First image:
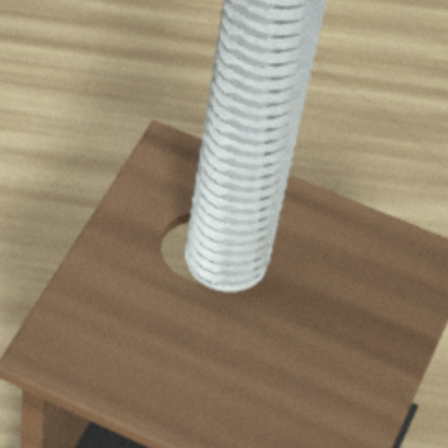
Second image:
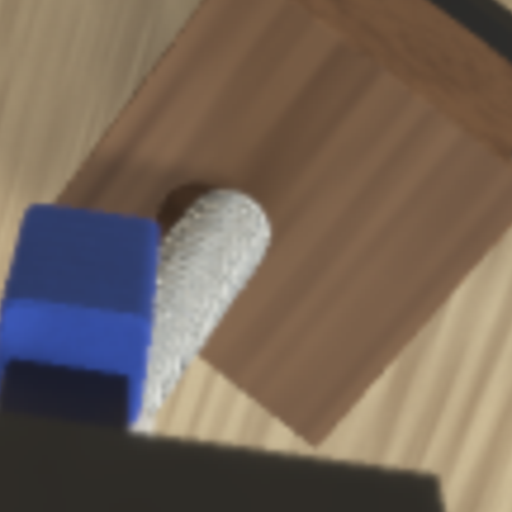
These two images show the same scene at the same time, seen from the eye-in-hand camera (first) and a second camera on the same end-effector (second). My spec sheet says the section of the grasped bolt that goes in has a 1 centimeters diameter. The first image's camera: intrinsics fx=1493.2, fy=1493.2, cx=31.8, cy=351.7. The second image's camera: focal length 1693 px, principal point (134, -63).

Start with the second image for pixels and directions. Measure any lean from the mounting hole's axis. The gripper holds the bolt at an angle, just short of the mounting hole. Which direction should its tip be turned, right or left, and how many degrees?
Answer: Left, 3 degrees

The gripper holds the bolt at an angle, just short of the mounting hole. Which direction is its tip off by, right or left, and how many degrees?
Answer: Right, 3 degrees

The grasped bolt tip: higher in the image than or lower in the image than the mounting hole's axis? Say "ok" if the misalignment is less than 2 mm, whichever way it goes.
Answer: ok

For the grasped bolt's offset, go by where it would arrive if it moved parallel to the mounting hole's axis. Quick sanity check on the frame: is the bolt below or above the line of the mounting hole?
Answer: Above
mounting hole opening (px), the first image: (205, 247)
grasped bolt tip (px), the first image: (226, 261)
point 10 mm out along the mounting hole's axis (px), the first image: (216, 195)
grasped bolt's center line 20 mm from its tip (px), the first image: (247, 143)
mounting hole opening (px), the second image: (200, 226)
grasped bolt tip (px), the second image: (230, 227)
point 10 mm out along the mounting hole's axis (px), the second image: (178, 260)
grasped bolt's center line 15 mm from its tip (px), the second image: (189, 281)
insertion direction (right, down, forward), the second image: [0.30, -0.23, 0.93]
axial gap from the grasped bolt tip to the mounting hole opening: 3 mm
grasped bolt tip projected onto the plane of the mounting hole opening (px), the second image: (235, 219)
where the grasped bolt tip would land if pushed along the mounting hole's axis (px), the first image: (223, 274)
